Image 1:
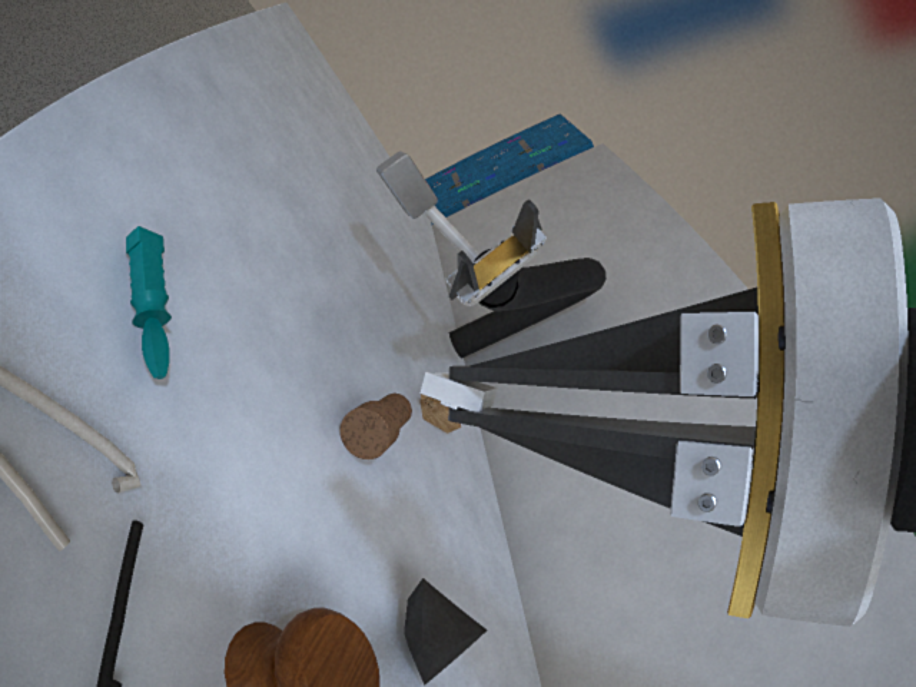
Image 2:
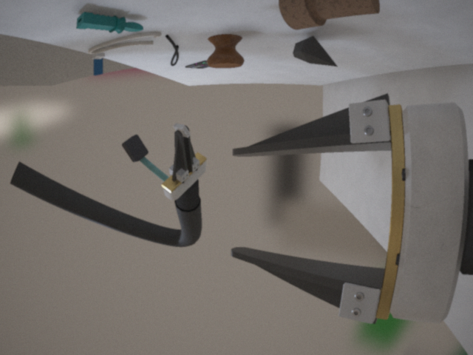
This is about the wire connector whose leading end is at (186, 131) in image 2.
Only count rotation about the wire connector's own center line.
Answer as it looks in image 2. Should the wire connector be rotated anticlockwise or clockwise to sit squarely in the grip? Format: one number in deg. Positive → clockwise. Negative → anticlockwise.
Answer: +15

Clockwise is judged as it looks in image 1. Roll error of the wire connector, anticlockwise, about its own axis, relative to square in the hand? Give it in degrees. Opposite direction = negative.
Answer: -15

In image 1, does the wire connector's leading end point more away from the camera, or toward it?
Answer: Away
